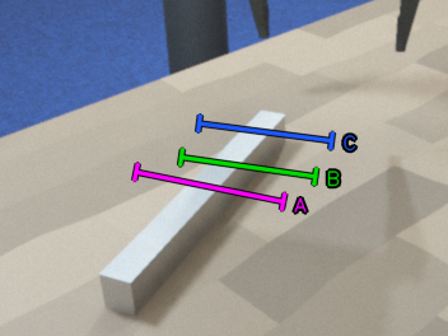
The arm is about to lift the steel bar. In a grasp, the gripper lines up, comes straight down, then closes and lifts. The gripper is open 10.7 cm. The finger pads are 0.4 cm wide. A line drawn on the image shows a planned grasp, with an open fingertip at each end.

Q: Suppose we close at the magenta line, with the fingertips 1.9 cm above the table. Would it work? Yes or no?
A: Yes
